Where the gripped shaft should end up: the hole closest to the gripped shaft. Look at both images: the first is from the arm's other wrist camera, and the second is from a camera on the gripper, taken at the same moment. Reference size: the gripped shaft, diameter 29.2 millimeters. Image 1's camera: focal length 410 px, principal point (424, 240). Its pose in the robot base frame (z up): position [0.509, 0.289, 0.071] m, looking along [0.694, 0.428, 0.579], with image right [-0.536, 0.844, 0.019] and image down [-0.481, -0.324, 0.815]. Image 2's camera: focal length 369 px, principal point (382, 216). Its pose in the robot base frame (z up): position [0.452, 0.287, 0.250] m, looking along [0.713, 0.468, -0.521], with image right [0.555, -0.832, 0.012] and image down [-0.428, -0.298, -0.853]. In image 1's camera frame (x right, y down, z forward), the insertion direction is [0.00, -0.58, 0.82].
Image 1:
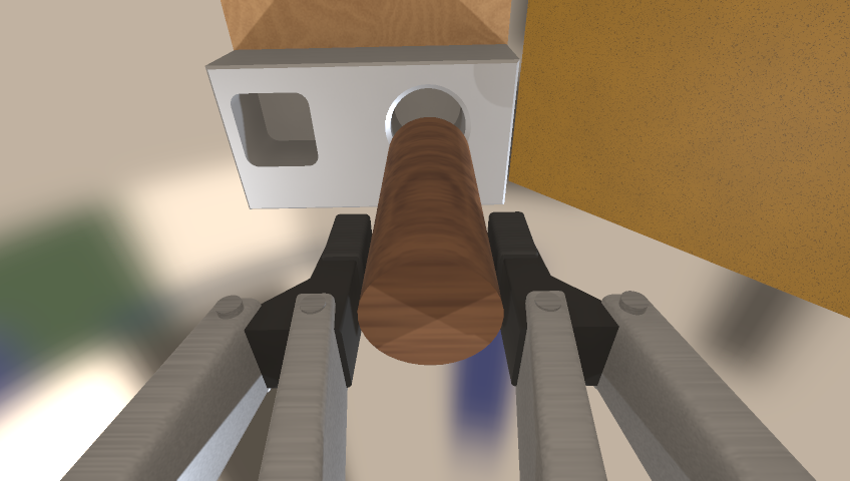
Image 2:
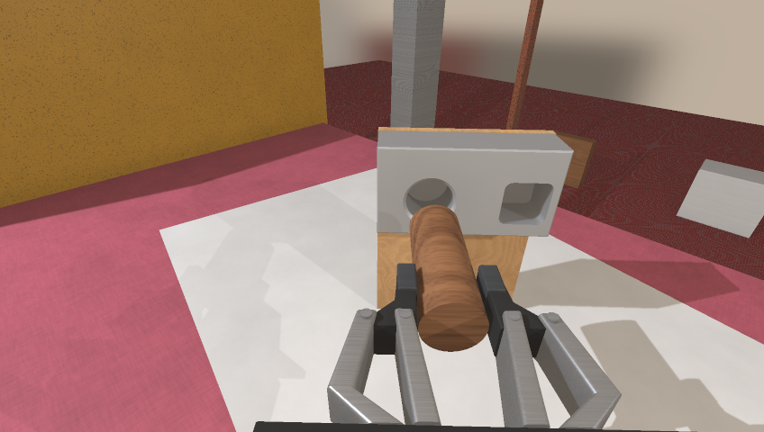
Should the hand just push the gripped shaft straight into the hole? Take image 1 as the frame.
Yes. It's lined up and straight, so slide it straight in.
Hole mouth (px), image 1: (428, 128)
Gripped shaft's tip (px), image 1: (429, 157)
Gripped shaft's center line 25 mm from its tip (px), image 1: (429, 191)
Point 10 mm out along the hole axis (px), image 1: (428, 137)
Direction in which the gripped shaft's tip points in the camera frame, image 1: [0.00, -0.58, 0.81]
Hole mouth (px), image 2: (429, 202)
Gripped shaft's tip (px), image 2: (433, 226)
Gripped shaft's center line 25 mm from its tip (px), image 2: (438, 251)
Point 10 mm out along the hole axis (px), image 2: (431, 209)
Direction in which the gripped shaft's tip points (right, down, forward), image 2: [0.02, -0.52, 0.85]
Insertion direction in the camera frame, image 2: [0.03, -0.52, 0.85]
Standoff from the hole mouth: 28.9 mm
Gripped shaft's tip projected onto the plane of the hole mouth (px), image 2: (429, 202)
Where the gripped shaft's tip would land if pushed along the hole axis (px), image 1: (428, 128)
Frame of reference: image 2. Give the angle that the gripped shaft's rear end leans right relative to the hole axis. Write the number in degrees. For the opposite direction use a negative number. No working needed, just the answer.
1
